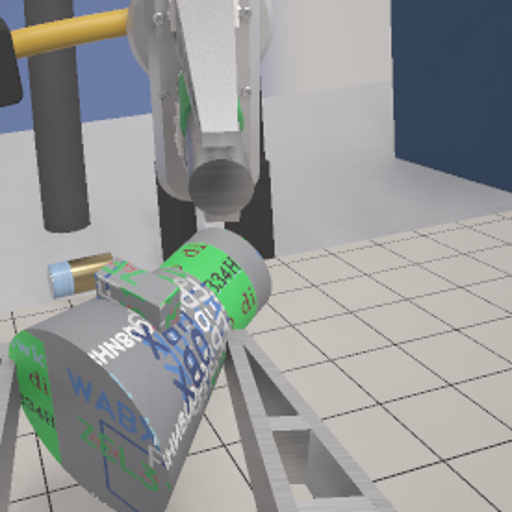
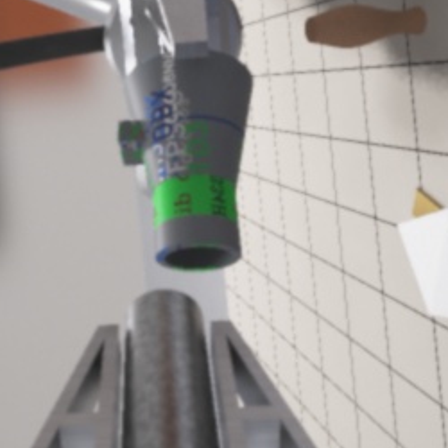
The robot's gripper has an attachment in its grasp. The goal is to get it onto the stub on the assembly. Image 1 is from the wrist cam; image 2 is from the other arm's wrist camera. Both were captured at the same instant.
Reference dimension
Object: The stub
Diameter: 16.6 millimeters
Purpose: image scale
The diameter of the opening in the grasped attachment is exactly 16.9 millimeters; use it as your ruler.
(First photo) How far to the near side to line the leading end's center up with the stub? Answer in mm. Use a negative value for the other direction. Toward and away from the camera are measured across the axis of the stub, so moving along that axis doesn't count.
+9.0
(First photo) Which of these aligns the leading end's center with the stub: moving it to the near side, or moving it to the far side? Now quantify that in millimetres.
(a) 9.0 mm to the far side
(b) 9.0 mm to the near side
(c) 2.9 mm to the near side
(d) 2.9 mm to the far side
b
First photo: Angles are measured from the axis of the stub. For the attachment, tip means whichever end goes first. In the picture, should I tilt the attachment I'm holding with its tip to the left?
Yes
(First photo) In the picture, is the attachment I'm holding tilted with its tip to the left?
No
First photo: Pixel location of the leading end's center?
[229, 268]
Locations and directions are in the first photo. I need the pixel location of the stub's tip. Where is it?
[220, 187]
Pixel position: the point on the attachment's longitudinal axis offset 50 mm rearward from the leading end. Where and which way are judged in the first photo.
[82, 421]
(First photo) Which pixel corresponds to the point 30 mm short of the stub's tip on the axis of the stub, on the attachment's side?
[230, 259]
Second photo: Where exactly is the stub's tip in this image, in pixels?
[164, 320]
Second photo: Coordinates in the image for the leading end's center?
[198, 258]
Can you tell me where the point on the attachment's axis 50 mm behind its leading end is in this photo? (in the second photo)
[188, 89]
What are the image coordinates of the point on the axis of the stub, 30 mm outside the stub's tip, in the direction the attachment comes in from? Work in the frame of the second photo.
[160, 237]
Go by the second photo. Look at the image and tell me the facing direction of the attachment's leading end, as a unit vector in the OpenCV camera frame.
[0.01, 0.83, -0.56]
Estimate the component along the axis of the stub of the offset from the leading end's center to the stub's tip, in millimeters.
21.0 mm
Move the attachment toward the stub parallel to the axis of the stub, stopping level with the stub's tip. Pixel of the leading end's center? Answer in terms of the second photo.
[206, 319]
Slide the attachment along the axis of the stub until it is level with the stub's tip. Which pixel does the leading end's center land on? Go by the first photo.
[222, 218]
